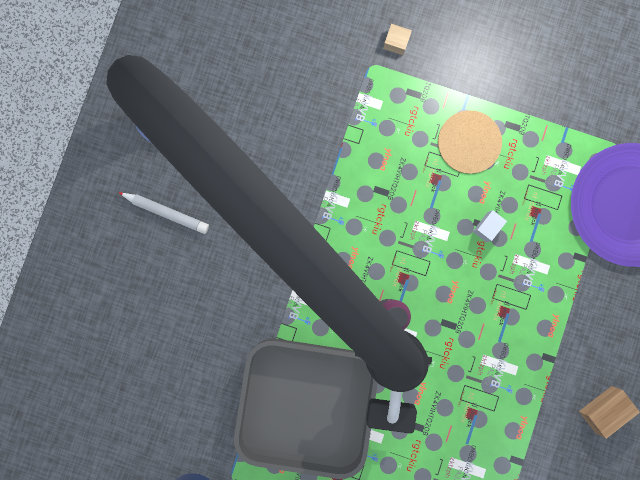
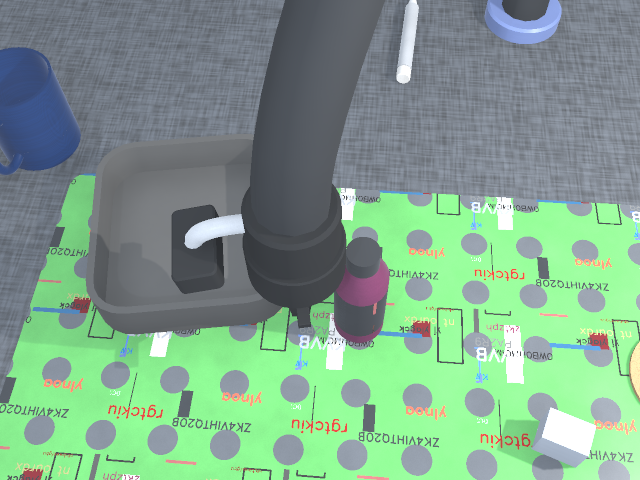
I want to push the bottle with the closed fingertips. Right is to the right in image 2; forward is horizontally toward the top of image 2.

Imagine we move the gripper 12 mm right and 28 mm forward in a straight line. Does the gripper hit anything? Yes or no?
Yes
